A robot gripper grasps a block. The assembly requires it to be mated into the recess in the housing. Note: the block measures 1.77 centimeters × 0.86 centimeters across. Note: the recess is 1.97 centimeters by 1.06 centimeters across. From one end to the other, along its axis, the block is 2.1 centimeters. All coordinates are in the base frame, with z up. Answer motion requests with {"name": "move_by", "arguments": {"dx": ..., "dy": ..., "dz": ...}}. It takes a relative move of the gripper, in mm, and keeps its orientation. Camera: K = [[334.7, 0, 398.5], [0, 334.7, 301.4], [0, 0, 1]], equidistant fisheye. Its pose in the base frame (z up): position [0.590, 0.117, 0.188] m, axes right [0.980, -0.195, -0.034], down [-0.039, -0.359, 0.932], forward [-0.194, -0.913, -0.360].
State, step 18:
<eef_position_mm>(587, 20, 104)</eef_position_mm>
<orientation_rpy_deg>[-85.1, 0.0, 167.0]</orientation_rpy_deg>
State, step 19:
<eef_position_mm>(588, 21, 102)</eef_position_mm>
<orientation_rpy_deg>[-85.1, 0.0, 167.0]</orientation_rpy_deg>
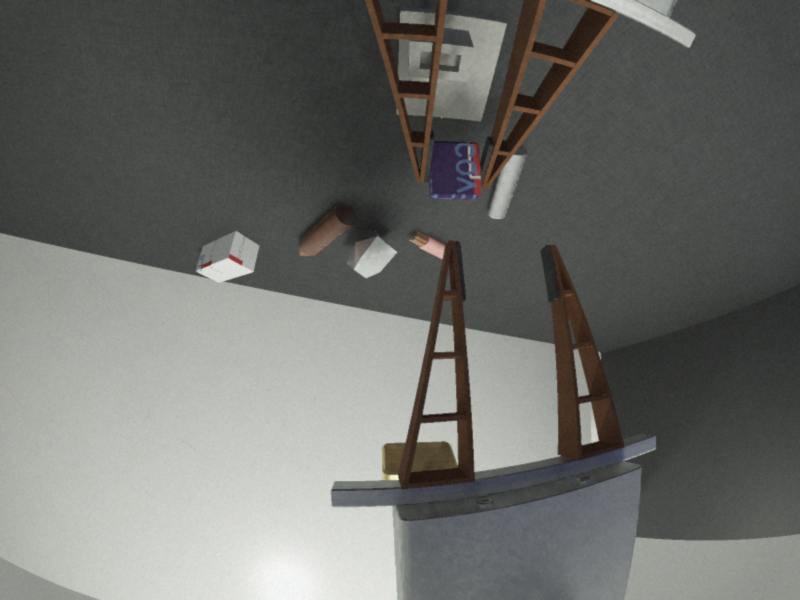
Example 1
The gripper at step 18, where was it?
(587, 20, 104)

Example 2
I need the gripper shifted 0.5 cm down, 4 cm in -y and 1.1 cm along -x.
{"name": "move_by", "arguments": {"dx": -11, "dy": -40, "dz": -5}}

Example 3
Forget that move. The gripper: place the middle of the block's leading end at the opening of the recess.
{"name": "move_by", "arguments": {"dx": -1, "dy": 2, "dz": -63}}
